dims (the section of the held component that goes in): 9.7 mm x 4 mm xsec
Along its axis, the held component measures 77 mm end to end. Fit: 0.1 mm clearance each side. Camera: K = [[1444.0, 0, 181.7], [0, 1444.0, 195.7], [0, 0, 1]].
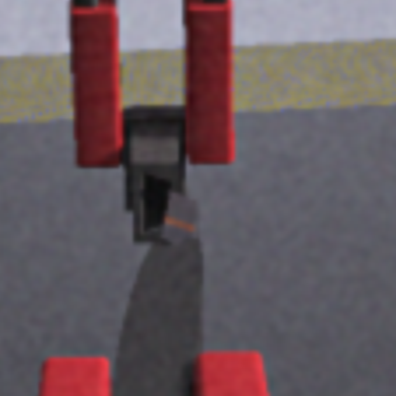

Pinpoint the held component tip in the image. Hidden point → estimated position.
[185, 220]

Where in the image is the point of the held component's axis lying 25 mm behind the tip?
[173, 291]

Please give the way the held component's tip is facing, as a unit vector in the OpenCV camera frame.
[0.06, -0.36, 0.93]

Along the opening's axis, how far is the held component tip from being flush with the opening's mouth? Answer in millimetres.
7.4 mm

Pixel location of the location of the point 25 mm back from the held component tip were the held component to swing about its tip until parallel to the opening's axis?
[191, 292]

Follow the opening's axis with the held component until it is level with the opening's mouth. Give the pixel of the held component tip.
[183, 202]

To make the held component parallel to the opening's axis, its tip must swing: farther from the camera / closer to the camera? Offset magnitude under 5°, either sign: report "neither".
neither

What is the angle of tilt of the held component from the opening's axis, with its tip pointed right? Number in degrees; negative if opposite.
5

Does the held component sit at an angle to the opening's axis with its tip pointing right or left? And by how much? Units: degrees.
5° right
